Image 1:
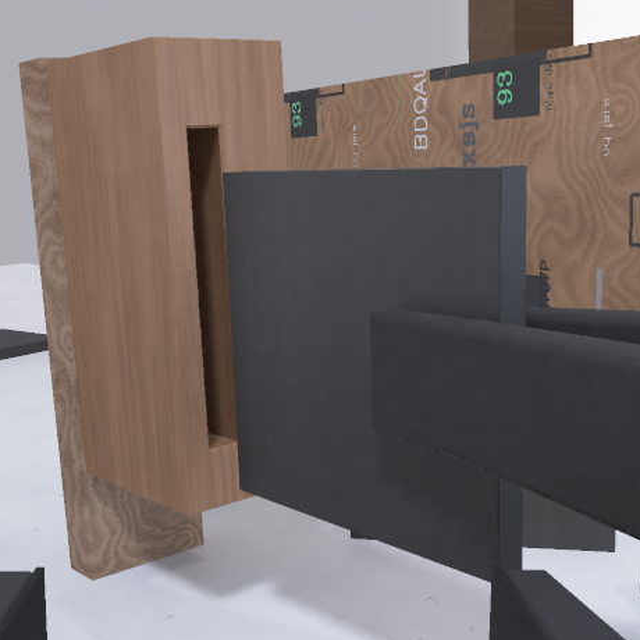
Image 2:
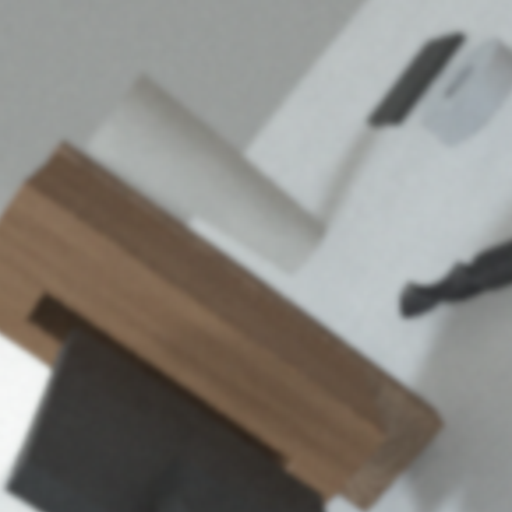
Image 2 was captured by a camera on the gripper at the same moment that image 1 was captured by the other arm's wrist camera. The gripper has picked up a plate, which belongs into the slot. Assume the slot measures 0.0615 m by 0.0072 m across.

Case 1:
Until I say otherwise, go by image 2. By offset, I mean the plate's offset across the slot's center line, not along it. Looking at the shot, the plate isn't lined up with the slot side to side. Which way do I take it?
Left
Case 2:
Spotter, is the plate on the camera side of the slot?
No
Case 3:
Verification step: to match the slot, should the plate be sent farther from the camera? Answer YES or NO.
NO
